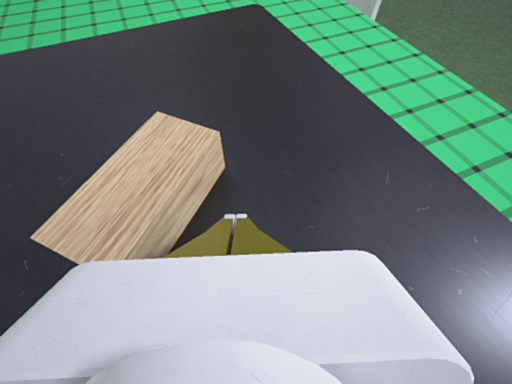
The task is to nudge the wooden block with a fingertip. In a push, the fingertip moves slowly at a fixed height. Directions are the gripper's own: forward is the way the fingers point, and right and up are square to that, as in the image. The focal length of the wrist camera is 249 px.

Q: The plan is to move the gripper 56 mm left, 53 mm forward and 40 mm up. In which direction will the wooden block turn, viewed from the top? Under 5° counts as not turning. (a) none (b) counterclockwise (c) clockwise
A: b

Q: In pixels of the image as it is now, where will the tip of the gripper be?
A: (166, 153)
